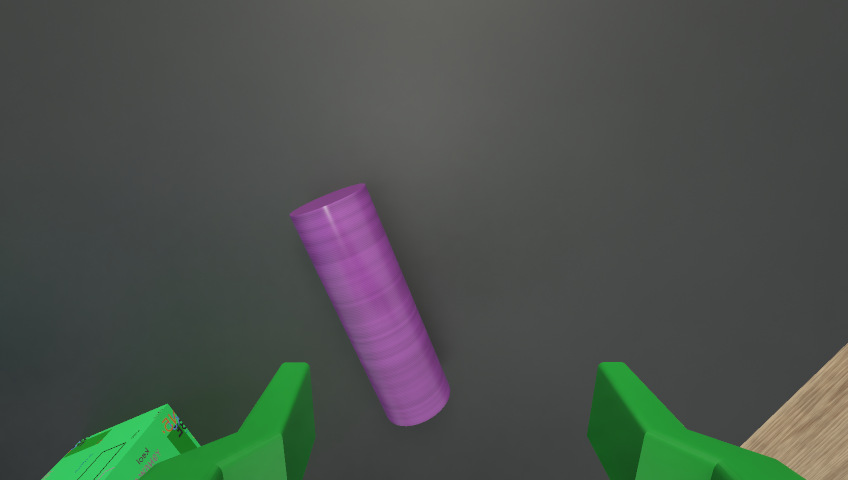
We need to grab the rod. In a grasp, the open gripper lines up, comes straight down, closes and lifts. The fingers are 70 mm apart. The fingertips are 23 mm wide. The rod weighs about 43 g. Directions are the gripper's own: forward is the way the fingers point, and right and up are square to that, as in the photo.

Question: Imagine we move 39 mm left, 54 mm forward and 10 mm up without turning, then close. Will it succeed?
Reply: Yes.

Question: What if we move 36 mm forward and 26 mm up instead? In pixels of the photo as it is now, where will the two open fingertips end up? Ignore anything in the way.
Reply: [333, 254] and [557, 255]

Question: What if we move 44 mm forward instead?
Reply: [342, 317] and [541, 317]

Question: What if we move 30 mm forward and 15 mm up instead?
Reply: [331, 295] and [560, 295]

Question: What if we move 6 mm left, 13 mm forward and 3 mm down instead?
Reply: [303, 382] and [551, 381]

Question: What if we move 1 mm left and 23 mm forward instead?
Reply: [325, 351] and [557, 351]

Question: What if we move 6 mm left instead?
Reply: [288, 402] and [568, 401]

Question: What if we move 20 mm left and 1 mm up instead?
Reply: [231, 399] and [514, 398]

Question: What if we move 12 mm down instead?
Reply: [317, 442] and [587, 440]
